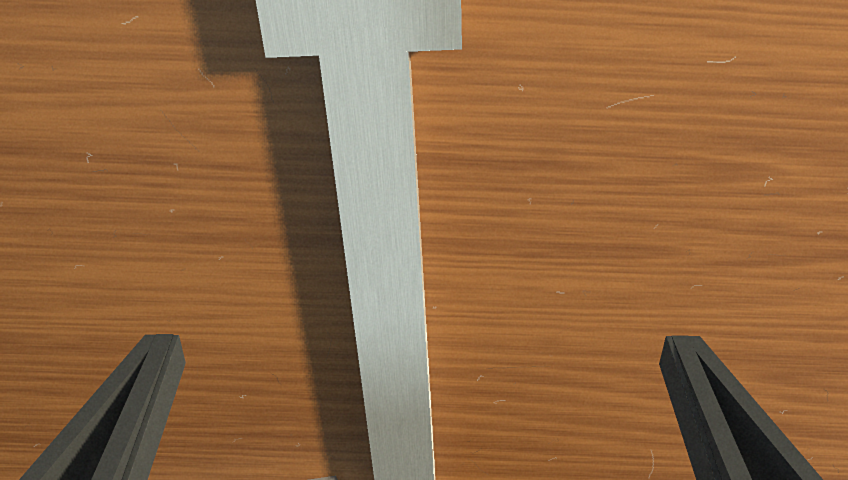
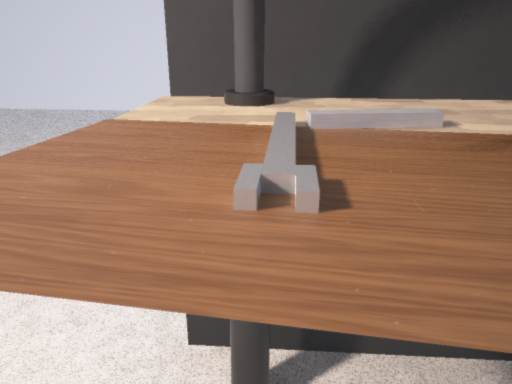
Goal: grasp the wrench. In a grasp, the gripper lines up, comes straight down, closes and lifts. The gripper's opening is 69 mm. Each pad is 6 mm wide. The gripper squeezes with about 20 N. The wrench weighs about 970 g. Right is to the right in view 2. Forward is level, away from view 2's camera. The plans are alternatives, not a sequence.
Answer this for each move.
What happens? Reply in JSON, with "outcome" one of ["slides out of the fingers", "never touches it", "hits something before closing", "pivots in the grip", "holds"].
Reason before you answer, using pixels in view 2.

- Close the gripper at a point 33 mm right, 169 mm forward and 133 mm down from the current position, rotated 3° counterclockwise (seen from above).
Open fingertips: (254, 127) and (314, 128)
Their height above the table: 9 mm
Way in: clear.
The fingers overlap it by 5 mm from their tips.
Width at the pads: 24 mm
Once gripped, the pads press on it head-on.
Weight: about 970 g
Center of mass: (282, 148), 83 mm horizontally from the middle of where it's gripped
That's more twist than the pads can resist.
Answer: {"outcome": "pivots in the grip"}

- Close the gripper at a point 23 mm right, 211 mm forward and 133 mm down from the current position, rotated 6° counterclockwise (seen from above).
Open fingertips: (246, 121) and (302, 121)
Their height above the table: 9 mm
Way in: clear.
The fingers overlap it by 5 mm from their tips.
Width at the pads: 24 mm
Once gripped, the pads press on it head-on.
Weight: about 970 g
Center of mass: (282, 148), 124 mm horizontally from the middle of where it's gripped
That's more twist than the pads can resist.
Answer: {"outcome": "pivots in the grip"}

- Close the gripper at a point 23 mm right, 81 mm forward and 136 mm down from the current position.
Open fingertips: (243, 149) and (316, 151)
Their height above the table: 6 mm
Way in: clear.
The fingers overlap it by 8 mm from their tips.
Width at the pads: 25 mm
Once gripped, the pads press on it head-on.
Weight: about 970 g
Center of mass: (282, 148), 6 mm horizontally from the middle of where it's gripped
The pads can hold that.
Answer: {"outcome": "holds"}

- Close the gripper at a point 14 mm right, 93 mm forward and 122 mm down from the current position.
Open fingertips: (235, 131) and (307, 133)
Their height above the table: 21 mm
Way in: clear.
Between the pads: nothing. They close 6 mm short of it.
Answer: {"outcome": "never touches it"}

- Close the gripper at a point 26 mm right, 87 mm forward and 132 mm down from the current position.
Open fingertips: (247, 143) and (319, 146)
Their height above the table: 10 mm
Way in: clear.
The fingers overlap it by 4 mm from their tips.
Width at the pads: 25 mm
Once gripped, the pads press on it head-on.
Weight: about 970 g
Center of mass: (282, 148), 1 mm horizontally from the middle of where it's gripped
The pads can hold that.
Answer: {"outcome": "holds"}

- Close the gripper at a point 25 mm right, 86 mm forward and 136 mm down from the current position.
Open fingertips: (246, 148) and (318, 150)
Their height above the table: 6 mm
Way in: clear.
The fingers overlap it by 8 mm from their tips.
Width at the pads: 24 mm
Once gripped, the pads press on it head-on.
Weight: about 970 g
Center of mass: (282, 148), 0 mm horizontally from the middle of where it's gripped
The pads can hold that.
Answer: {"outcome": "holds"}

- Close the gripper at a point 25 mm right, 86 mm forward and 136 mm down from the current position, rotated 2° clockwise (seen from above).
Open fingertips: (246, 147) and (318, 150)
Their height above the table: 7 mm
Way in: clear.
The fingers overlap it by 8 mm from their tips.
Width at the pads: 25 mm
Once gripped, the pads press on it about 5° from head-on.
Weight: about 970 g
Center of mass: (282, 148), 1 mm horizontally from the middle of where it's gripped
The pads can hold that.
Answer: {"outcome": "holds"}

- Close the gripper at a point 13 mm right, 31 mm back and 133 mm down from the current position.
Open fingertips: (225, 185) and (326, 190)
Their height above the table: 10 mm
Way in: clear.
The fingers overlap it by 5 mm from their tips.
Width at the pads: 54 mm
Once gripped, the pads press on it head-on.
Weight: about 970 g
Center of mass: (282, 148), 118 mm horizontally from the middle of where it's gripped
That's more twist than the pads can resist.
Answer: {"outcome": "pivots in the grip"}
